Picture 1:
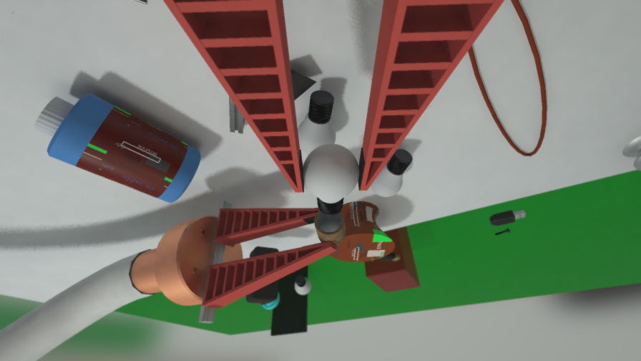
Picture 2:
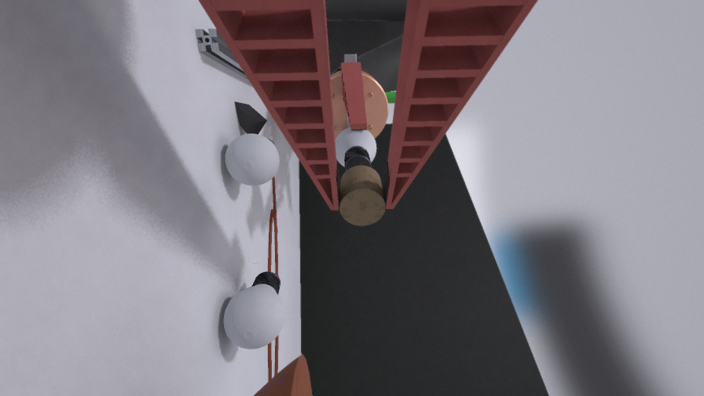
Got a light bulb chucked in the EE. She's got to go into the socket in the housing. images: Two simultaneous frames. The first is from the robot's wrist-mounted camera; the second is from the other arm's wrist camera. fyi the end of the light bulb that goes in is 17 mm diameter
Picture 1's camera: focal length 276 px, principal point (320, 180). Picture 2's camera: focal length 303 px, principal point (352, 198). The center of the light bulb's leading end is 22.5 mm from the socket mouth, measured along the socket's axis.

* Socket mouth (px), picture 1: (329, 220)
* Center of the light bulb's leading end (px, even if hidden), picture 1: (330, 205)
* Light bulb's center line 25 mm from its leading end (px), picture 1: (330, 183)
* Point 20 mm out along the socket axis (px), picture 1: (327, 207)
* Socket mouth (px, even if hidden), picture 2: (360, 183)
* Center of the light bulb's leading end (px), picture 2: (358, 167)
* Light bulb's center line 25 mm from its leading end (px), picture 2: (356, 153)
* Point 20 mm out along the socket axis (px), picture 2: (359, 166)
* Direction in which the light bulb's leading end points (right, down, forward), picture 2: [0.04, 0.48, -0.88]
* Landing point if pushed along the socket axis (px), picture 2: (359, 186)
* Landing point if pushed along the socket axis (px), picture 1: (332, 219)
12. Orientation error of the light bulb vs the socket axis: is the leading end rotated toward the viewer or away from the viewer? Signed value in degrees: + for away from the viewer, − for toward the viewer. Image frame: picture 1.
-1.3
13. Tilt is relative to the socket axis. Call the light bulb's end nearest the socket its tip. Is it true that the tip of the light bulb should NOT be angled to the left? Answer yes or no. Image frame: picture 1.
yes
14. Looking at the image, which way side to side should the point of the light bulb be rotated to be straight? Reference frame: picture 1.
Right
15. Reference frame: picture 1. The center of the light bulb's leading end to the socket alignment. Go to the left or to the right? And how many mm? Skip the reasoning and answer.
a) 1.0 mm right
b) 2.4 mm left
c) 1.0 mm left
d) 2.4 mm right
b
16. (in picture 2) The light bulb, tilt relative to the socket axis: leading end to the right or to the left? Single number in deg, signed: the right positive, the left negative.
2.2
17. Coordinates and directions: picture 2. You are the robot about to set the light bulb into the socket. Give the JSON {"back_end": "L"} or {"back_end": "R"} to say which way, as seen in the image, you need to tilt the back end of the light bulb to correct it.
{"back_end": "R"}
